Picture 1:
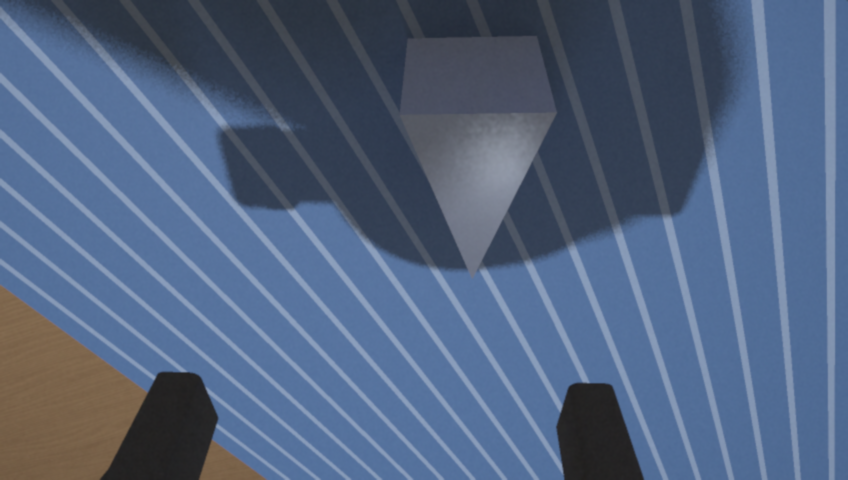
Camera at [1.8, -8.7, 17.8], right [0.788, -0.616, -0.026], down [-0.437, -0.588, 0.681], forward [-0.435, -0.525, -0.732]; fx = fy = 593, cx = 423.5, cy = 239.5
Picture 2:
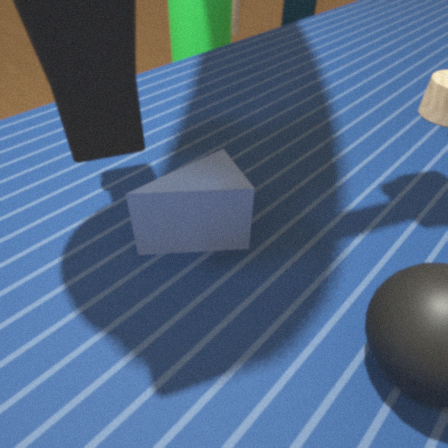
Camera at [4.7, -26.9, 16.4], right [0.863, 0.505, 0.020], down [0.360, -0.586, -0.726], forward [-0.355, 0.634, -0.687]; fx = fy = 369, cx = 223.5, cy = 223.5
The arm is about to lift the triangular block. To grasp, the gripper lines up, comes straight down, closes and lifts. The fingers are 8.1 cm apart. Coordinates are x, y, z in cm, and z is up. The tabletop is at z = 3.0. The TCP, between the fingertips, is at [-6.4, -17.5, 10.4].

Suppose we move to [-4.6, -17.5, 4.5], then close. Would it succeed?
Yes.
